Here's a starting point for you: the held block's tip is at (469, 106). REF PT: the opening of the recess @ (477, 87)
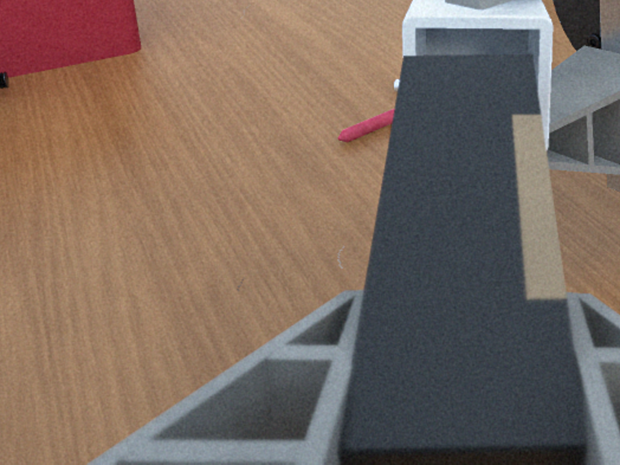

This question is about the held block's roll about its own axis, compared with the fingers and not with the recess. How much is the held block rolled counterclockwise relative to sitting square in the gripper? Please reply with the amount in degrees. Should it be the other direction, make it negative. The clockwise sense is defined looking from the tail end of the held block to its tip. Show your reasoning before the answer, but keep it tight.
Across its tip, its midline runs from (407, 107) to (530, 105)
Square in the fingers, that would run from (407, 105) to (530, 107)
So it's rolled about 2° counterclockwise
=> 2
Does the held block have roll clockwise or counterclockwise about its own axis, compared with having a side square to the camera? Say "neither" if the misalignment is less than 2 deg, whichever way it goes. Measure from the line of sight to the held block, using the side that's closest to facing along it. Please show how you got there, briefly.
Across its tip, its midline runs from (407, 107) to (530, 105)
Square to the camera, that would run from (407, 105) to (530, 106)
So it's rolled about 1° counterclockwise
=> neither
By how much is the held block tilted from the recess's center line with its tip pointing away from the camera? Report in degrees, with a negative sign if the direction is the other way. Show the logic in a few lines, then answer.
If it were straight, the held block would be seen about 20° from end-on
It's seen about 36° from end-on
Its tail end leans 36 - 20 = 16° away from the camera, so its tip points towards the camera
=> -16
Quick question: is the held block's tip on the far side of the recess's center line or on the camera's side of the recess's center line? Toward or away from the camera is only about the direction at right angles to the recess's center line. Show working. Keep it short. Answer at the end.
Tip at (469, 106), recess at (477, 87)
Gap along the axis ≈ 6.2 mm
Pushed straight in, it lands at (469, 95)
Its miss has a component of 8.2 px away from the camera
Scale that way ≈ 4.66 px/mm
Offset = 8.2 / 4.66 = 1.8 mm
=> far side
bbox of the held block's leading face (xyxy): [403, 52, 532, 155]
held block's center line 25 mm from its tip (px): (468, 195)
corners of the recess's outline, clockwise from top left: (415, 27), (540, 29), (536, 145), (416, 144)
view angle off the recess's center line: 18 deg
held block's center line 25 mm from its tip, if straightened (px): (467, 159)
